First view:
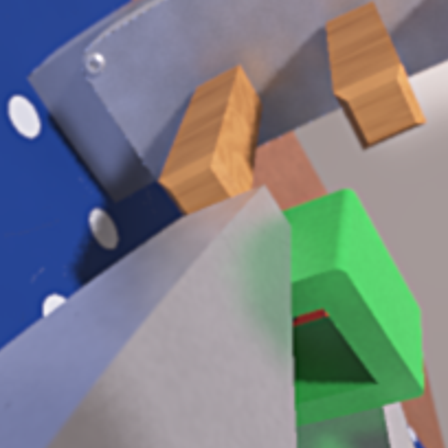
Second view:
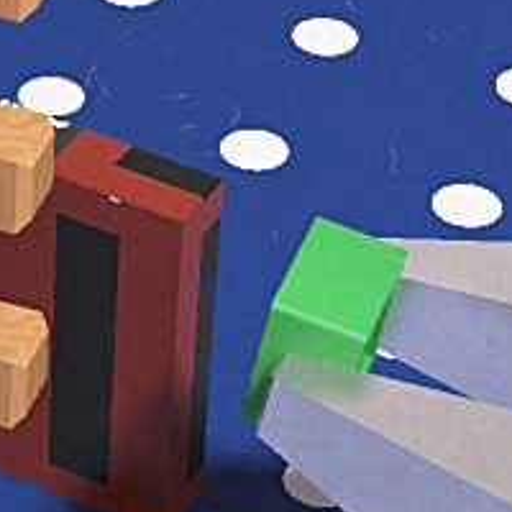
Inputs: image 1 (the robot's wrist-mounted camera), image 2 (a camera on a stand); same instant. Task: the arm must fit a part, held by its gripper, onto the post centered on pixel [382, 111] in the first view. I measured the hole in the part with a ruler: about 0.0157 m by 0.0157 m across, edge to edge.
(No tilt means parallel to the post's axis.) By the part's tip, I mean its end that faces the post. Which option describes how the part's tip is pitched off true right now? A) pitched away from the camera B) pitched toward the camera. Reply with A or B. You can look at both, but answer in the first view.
B
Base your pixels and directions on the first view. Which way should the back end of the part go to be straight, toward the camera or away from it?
Toward the camera, by 2.2°.
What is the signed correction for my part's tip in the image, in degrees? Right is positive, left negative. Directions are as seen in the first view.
-8.4°
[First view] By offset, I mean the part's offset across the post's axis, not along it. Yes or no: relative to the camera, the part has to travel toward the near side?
Yes
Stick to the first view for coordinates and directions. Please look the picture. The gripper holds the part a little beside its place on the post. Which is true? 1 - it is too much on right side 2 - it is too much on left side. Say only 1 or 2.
2
